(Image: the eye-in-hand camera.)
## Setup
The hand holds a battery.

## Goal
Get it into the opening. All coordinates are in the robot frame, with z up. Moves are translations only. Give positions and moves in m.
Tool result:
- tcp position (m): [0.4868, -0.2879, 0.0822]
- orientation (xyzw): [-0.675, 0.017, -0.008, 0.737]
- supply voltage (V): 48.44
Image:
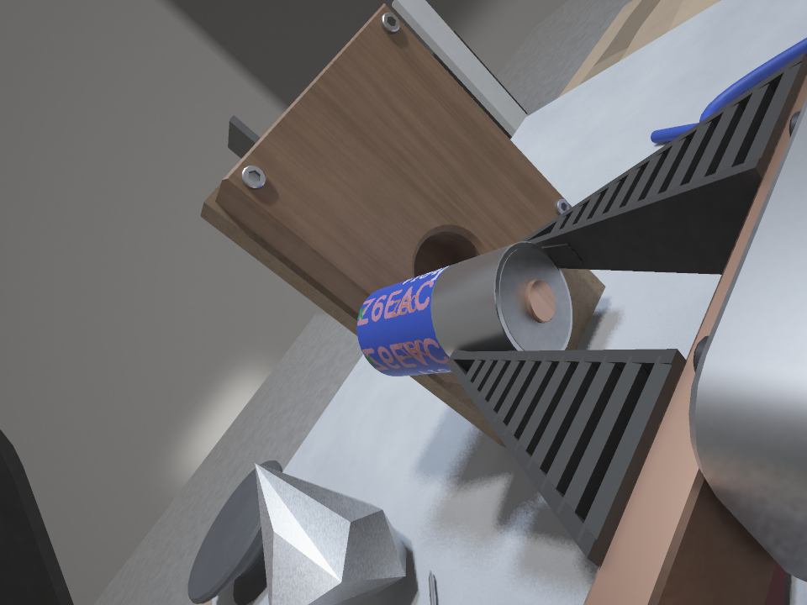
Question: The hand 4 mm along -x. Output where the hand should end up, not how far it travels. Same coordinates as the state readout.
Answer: [0.4828, -0.2879, 0.0822]
